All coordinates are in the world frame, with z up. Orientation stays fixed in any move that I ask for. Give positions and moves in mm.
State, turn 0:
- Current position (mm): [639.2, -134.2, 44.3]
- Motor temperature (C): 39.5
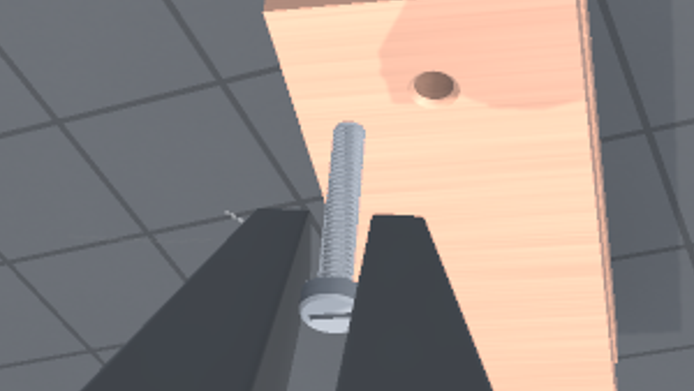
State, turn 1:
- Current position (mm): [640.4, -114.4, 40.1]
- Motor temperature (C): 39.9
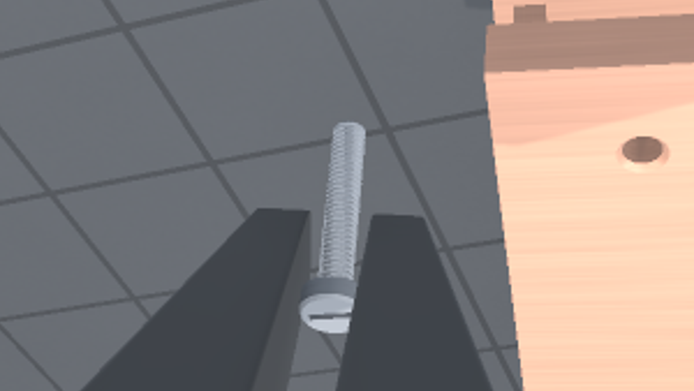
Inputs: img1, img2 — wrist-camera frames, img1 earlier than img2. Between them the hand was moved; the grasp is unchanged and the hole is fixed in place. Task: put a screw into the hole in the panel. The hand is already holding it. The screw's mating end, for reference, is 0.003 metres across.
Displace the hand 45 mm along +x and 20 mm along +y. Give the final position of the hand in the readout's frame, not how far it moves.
[685.4, -94.4, 40.1]
